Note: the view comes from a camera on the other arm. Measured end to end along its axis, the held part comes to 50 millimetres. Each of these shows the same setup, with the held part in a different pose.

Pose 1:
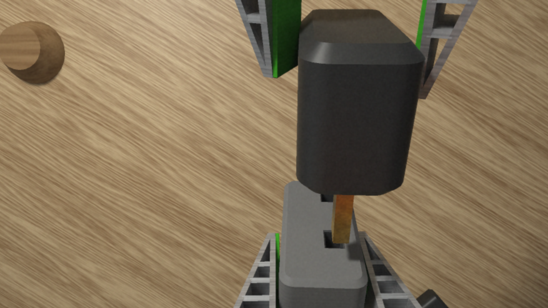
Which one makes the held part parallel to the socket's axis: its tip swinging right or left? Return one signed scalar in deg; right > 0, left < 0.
0.0

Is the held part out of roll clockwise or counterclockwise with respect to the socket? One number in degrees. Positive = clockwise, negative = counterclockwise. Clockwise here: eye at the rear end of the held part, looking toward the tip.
0.7

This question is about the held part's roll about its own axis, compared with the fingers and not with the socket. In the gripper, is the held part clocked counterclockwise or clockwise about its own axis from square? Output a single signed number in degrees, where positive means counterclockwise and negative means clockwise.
23.0
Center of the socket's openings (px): (331, 215)

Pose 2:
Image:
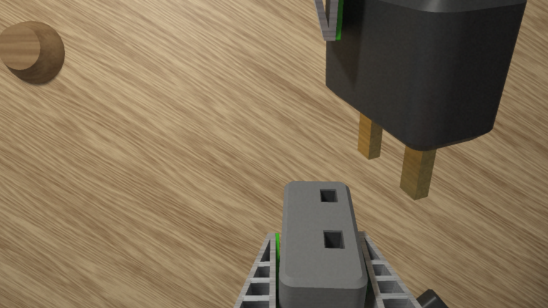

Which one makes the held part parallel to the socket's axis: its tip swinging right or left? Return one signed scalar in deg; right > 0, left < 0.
-1.8

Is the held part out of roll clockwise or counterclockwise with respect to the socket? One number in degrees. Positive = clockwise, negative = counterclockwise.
-22.6
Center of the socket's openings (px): (331, 215)

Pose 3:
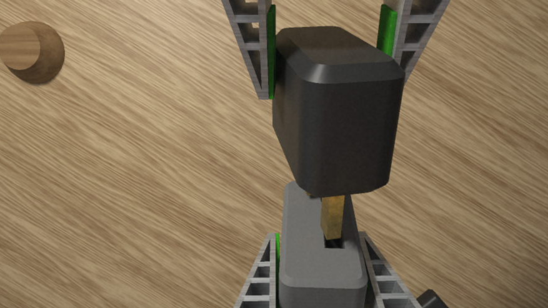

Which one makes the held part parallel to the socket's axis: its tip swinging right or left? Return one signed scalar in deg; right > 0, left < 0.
0.0

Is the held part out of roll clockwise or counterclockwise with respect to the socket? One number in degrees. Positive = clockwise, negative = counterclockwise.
-13.0

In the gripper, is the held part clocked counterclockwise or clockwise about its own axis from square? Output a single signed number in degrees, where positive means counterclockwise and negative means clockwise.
13.0
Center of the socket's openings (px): (331, 215)
